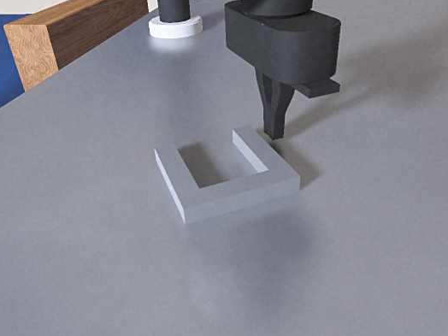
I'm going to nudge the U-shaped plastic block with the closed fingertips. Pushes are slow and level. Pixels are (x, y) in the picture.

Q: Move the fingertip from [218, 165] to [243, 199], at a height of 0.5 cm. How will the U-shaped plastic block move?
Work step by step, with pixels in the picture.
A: In the picture, it goes mostly down.
The center of mass is at [225, 173].
The push's line passes through the center of mass.
Pushing down, through the center of mass, slides it with almost no turn.
Answer: It slides along with almost no turn.
